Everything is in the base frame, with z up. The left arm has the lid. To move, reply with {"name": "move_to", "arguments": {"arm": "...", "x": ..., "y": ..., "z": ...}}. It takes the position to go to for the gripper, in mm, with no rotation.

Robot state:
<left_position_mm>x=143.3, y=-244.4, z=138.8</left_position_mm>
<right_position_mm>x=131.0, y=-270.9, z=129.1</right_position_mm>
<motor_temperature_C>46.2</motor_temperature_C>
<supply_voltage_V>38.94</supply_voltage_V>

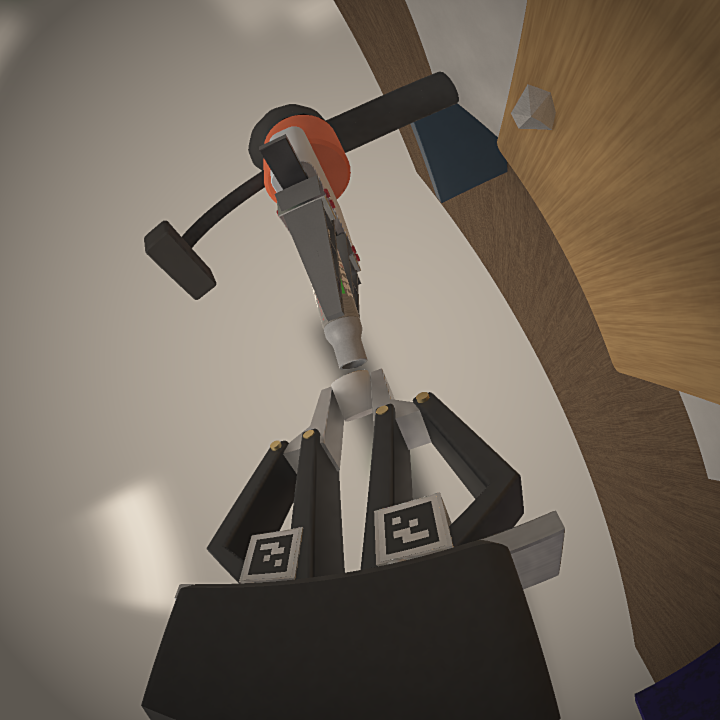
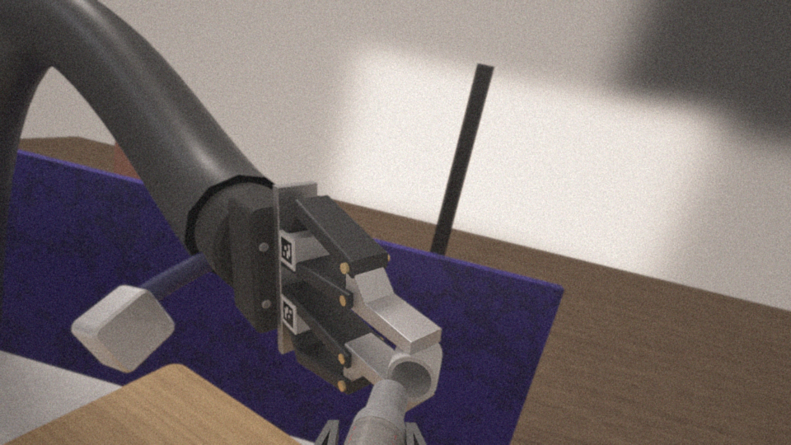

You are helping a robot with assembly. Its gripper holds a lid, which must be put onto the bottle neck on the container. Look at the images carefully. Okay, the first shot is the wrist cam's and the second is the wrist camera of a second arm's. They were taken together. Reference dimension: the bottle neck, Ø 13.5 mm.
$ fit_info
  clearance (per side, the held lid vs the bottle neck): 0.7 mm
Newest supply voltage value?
38.94 V
